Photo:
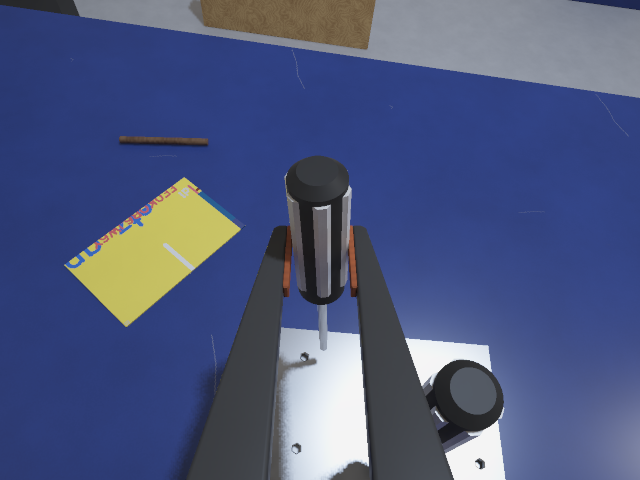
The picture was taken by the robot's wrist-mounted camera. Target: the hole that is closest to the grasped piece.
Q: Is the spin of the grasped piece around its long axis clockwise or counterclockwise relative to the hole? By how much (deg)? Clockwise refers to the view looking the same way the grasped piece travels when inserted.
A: Can't tell exactly from this view: somewhere between 5° clockwise and 27° counterclockwise. I'd look again from closer, or from another side.
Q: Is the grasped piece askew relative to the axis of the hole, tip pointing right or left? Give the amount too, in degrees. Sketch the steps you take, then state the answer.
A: Tip at [323, 347]
50 mm back along its center line: [321, 294]
If it were straight, that would be at [332, 303]
The difference has a component of 12.0 px left
At about 2.6 px/mm, that's 12.0 / 2.6 = 4.6 mm
Its upper end leans asin(4.6 / 50) = 5° that way, so its tip points right
Answer: 5° right
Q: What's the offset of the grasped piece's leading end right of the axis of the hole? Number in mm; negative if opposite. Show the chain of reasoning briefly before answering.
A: Tip at [323, 347], hole at [304, 356]
Gap along the axis ≈ 14.2 mm
Pushed straight in, it lands at [321, 357]
Its miss has a component of 16.9 px right
Scale that way ≈ 2.01 px/mm
Offset = 16.9 / 2.01 = 8.4 mm
Answer: 8.4
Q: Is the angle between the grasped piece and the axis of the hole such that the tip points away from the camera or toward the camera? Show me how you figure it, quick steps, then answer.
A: Tip at [323, 347]
50 mm back along its center line: [321, 294]
If it were straight, that would be at [332, 303]
The difference has a component of 7.1 px away from the camera
At about 2.36 px/mm, that's 7.1 / 2.36 = 3.0 mm
Its upper end leans asin(3.0 / 50) = 3° that way, so its tip points toward the camera
Answer: Toward
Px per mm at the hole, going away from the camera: 2.0
